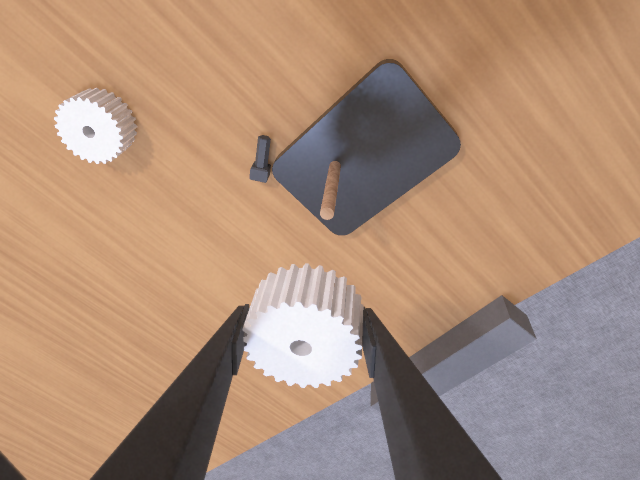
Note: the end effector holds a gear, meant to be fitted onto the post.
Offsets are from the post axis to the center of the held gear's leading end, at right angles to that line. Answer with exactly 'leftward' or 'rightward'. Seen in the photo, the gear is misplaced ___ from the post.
leftward
